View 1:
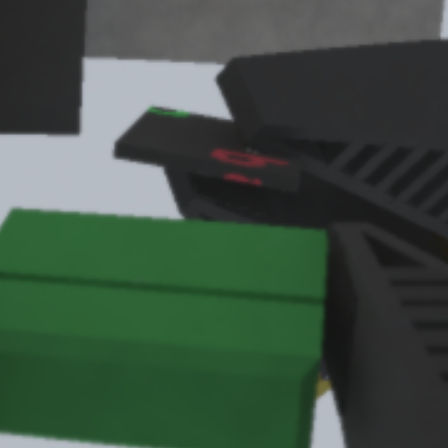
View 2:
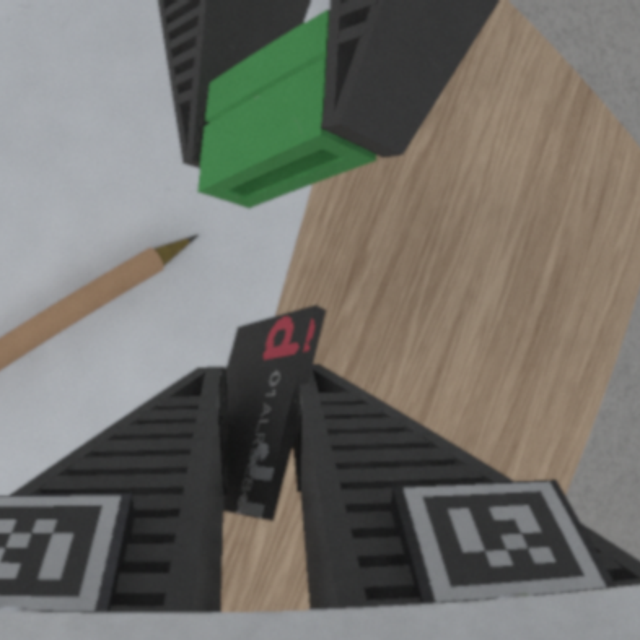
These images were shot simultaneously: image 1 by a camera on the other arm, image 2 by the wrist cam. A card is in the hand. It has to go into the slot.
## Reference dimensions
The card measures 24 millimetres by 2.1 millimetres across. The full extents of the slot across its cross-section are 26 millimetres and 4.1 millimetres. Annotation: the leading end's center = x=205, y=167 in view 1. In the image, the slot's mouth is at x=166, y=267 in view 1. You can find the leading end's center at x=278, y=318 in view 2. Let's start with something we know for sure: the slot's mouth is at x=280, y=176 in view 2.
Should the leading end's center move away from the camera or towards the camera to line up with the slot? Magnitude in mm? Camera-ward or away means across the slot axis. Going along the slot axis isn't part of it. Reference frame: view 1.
1.3 mm away
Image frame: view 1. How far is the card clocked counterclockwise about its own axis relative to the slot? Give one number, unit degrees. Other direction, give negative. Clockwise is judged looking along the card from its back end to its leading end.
7
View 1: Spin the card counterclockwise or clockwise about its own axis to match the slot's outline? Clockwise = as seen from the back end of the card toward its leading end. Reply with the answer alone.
clockwise
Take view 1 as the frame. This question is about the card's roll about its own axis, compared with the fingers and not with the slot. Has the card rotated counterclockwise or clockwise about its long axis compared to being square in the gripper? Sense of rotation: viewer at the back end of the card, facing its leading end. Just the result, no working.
clockwise
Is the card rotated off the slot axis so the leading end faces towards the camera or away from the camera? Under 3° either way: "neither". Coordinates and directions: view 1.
towards
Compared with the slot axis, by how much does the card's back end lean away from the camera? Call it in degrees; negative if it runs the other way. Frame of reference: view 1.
12
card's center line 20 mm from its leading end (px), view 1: x=218, y=139
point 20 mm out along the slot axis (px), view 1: x=191, y=190
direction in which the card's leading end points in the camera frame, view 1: [-0.14, 0.35, -0.93]
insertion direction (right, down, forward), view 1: [-0.16, 0.53, -0.83]
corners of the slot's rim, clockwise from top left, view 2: x=226, y=192, x=322, y=150, x=342, y=159, x=244, y=198
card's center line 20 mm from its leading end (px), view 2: x=247, y=437
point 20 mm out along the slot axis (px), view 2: x=271, y=288
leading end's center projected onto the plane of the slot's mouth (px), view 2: x=289, y=176
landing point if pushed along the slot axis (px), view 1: x=177, y=259
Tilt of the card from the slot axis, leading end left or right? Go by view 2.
right
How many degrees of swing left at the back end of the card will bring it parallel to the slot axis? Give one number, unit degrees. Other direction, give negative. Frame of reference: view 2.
-10
